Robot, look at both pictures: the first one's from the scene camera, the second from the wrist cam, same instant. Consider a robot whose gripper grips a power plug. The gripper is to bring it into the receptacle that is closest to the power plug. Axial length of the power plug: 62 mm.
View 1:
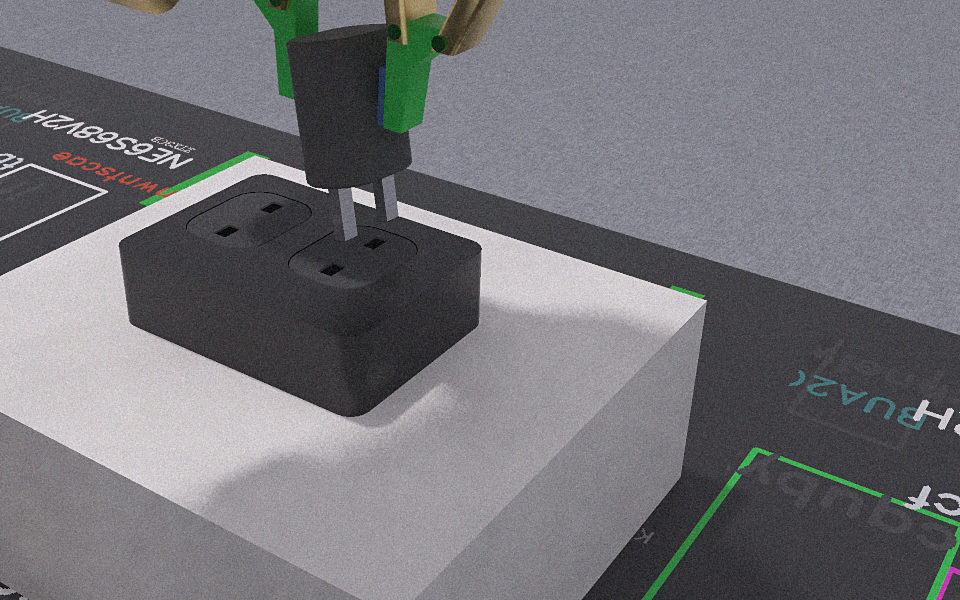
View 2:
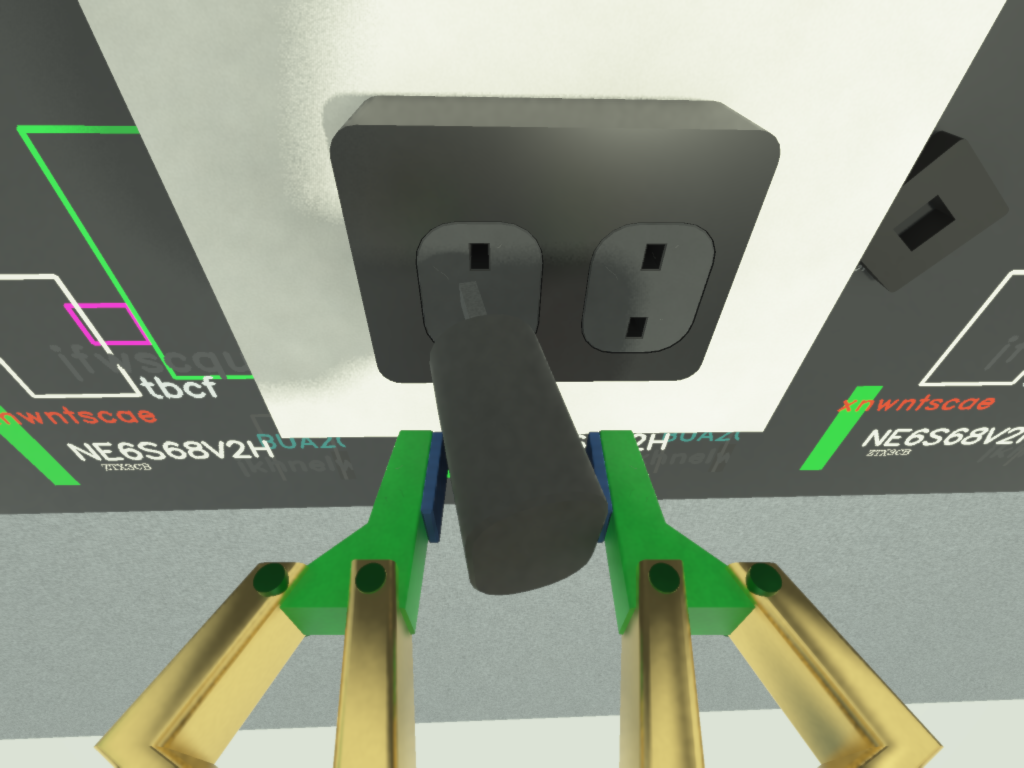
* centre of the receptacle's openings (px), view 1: (353, 255)
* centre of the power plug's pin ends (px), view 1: (367, 229)
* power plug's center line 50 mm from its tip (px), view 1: (346, 72)
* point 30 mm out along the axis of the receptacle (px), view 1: (351, 169)
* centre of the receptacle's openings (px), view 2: (480, 295)
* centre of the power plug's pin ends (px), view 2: (470, 326)
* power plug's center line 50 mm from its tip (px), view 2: (519, 494)
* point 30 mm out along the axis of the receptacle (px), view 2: (479, 367)
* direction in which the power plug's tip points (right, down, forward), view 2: [-0.25, -0.72, 0.65]
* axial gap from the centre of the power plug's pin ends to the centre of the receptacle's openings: 9 mm
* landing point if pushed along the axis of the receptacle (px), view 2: (471, 308)
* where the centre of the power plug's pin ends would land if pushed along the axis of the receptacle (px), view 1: (368, 253)

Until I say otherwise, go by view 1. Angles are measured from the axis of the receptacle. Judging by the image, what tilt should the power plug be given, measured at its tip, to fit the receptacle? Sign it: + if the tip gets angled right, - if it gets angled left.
-6.3°

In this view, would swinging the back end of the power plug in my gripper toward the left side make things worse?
Yes

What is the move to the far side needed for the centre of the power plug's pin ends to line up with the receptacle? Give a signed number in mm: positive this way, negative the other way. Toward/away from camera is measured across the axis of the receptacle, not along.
-2

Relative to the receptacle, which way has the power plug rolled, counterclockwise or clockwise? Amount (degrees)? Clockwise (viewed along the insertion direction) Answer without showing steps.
counterclockwise, 1.2°

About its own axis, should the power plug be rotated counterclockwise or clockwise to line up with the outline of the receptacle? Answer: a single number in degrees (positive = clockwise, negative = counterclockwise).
1.2

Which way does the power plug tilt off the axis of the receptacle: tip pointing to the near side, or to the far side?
near side

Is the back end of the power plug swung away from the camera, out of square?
Yes

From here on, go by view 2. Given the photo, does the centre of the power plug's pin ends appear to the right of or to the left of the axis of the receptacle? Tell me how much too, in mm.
left, 2 mm

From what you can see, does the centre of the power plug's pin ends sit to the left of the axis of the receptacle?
yes
